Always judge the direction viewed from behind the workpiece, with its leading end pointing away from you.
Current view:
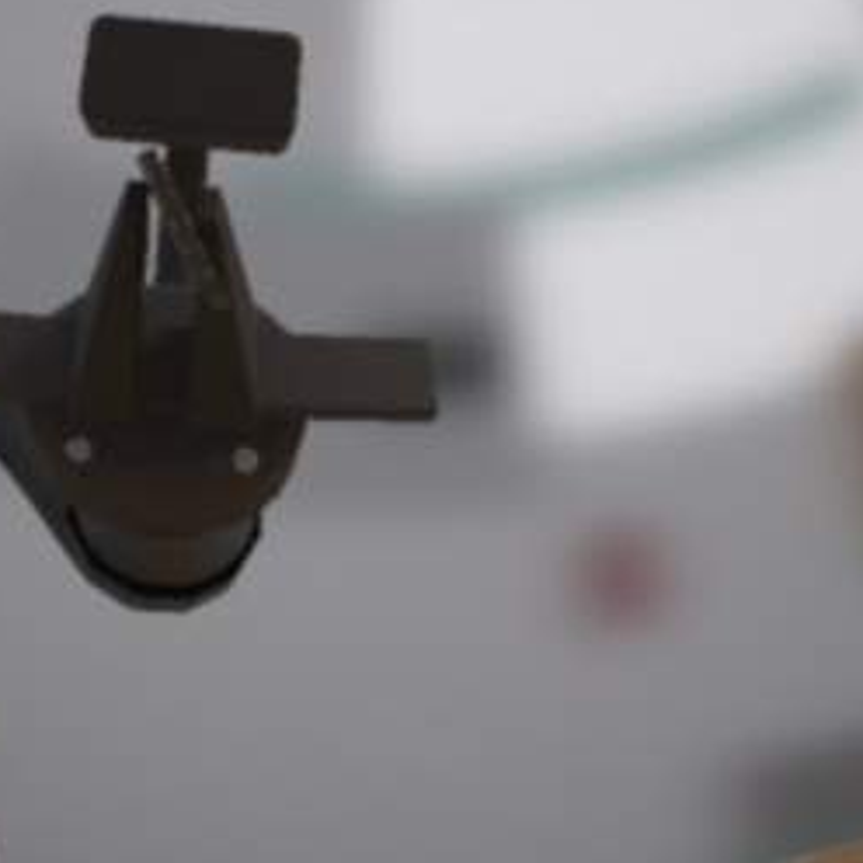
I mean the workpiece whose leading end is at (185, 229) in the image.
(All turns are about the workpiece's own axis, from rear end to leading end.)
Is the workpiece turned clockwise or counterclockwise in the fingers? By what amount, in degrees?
Clockwise, 29°

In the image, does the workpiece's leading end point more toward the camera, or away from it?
Toward
